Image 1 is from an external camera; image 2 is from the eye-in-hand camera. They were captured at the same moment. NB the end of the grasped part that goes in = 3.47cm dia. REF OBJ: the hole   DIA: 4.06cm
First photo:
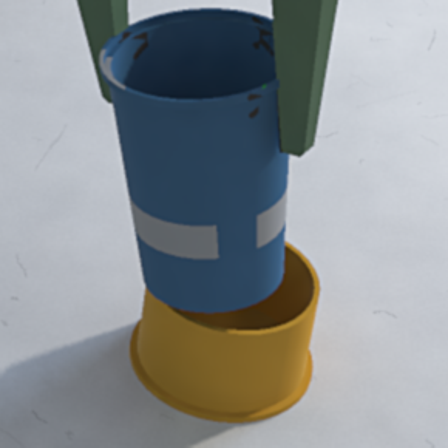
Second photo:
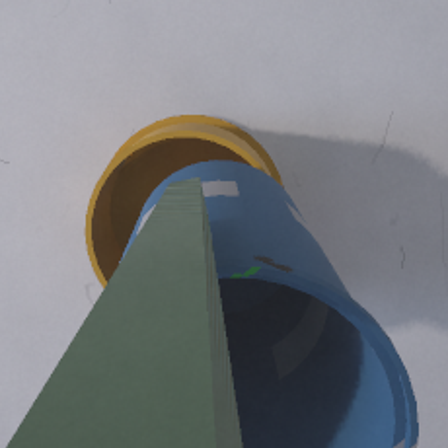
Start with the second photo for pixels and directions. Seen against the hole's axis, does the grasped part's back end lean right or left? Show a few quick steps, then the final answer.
Tip at (219, 239)
30 mm back along its center line: (224, 311)
If it were straight, that would be at (216, 278)
The difference has a component of 8.4 px right
At about 5.91 px/mm, that's 8.4 / 5.91 = 1.4 mm
Its back end leans asin(1.4 / 30) = 3° that way, so its tip points left
So: right
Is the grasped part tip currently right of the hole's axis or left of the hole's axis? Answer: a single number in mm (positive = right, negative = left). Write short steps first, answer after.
Tip at (219, 239), hole at (184, 231)
Gap along the axis ≈ 4.6 mm
Pushed straight in, it lands at (219, 235)
Its miss has a component of 35.2 px right
Scale that way ≈ 4.65 px/mm
Offset = 35.2 / 4.65 = 7.6 mm
So: 7.6
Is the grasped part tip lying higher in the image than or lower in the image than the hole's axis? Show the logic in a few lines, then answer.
Tip at (219, 239), hole at (184, 231)
Gap along the axis ≈ 4.6 mm
Pushed straight in, it lands at (219, 235)
Its miss has a component of 3.7 px down in the image
Scale that way ≈ 4.65 px/mm
Offset = 3.7 / 4.65 = 0.8 mm
So: lower
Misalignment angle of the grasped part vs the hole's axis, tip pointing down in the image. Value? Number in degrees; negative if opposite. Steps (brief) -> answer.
Tip at (219, 239)
30 mm back along its center line: (224, 311)
If it were straight, that would be at (216, 278)
The difference has a component of 34.2 px down in the image
At about 5.9 px/mm, that's 34.2 / 5.9 = 5.8 mm
Its back end leans asin(5.8 / 30) = 11° that way, so its tip points up in the image
So: -11
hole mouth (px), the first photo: (233, 277)
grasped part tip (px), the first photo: (212, 273)
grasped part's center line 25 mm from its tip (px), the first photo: (207, 187)
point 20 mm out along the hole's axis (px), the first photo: (244, 215)
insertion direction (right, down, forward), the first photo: [-0.05, 0.82, 0.57]
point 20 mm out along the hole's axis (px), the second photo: (177, 253)
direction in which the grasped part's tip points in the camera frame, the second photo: [0.00, -0.20, 0.98]
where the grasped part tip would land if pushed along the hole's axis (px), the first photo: (210, 287)
